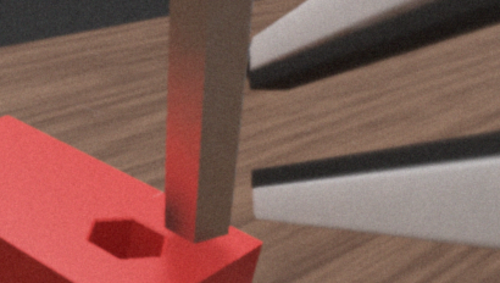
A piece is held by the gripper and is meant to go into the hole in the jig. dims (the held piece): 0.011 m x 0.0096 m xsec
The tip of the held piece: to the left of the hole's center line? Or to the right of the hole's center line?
right
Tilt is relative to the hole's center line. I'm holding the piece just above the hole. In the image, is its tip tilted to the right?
Yes
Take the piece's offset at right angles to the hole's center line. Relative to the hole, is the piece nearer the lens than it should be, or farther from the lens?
Farther
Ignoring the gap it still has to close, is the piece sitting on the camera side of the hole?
No
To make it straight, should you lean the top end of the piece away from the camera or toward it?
away
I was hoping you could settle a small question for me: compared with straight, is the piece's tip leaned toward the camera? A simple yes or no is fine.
No
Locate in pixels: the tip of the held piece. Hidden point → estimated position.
x=198, y=221
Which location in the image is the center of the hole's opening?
x=127, y=237
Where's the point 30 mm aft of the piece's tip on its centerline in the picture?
x=209, y=49
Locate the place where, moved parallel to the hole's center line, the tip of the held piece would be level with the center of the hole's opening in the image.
x=193, y=240
